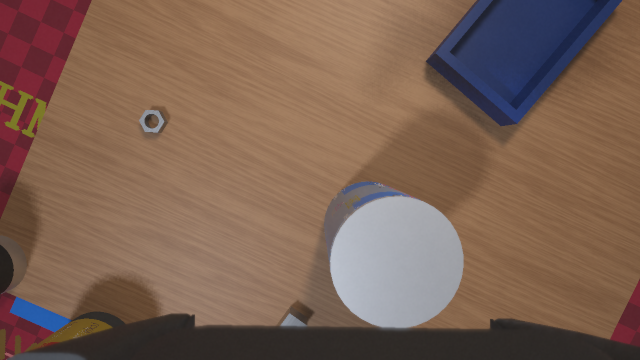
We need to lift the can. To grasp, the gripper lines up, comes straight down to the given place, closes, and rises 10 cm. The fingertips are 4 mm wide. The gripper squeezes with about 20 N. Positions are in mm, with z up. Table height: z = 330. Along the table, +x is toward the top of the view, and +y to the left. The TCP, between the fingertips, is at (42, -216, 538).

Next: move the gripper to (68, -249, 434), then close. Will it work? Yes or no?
No

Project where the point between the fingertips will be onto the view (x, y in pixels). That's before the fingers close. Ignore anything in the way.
(392, 200)

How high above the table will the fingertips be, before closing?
104 mm

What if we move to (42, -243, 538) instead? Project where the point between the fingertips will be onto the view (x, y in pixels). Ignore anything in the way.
(433, 322)

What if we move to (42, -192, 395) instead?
(288, 235)
